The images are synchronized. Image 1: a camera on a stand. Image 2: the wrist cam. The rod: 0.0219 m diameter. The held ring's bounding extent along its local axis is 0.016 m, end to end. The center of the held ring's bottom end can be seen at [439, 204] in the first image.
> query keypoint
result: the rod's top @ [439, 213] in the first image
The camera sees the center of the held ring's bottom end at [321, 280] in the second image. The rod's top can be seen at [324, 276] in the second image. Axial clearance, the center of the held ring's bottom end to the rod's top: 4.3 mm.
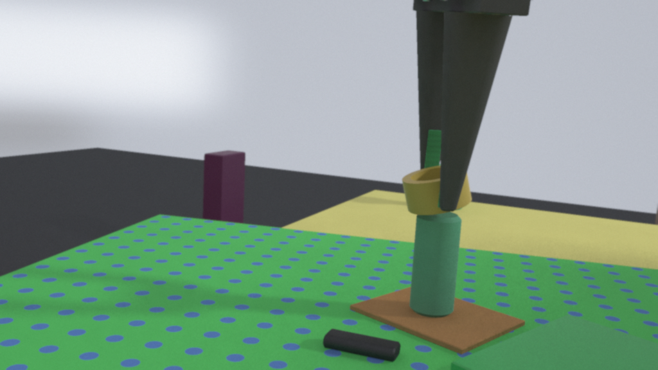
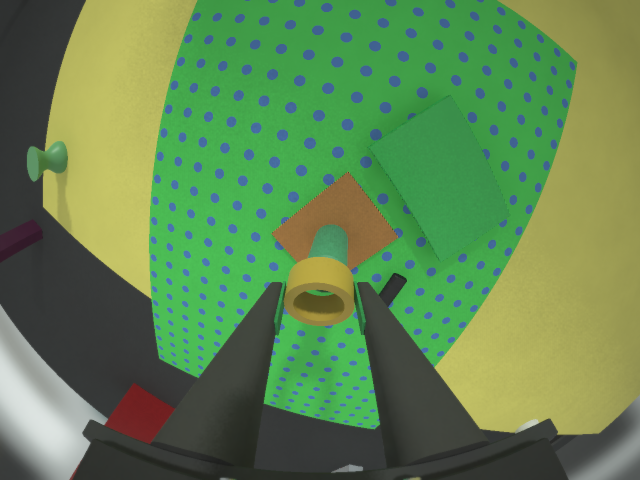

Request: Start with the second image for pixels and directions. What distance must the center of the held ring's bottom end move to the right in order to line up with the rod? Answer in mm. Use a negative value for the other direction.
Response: 1.4

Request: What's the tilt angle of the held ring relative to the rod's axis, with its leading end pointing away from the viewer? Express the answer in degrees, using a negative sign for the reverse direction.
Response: -15
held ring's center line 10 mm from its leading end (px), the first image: [435, 185]
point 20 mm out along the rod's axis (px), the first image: [442, 173]
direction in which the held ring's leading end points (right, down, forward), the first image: [0.21, 0.95, 0.22]
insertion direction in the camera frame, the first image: [-0.05, 0.99, 0.16]
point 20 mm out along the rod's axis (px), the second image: [320, 299]
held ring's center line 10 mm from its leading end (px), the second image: [319, 296]
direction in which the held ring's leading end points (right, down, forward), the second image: [0.06, -0.61, 0.79]
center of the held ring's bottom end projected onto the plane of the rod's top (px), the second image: [321, 276]
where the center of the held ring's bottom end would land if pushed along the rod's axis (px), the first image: [438, 213]

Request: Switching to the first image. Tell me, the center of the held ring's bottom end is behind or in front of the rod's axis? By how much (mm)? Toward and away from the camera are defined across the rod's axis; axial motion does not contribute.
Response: 1.3 mm behind

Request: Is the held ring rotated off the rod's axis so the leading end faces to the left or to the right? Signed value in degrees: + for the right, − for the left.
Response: 14

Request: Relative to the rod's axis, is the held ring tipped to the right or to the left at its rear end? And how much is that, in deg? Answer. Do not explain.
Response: 14° left
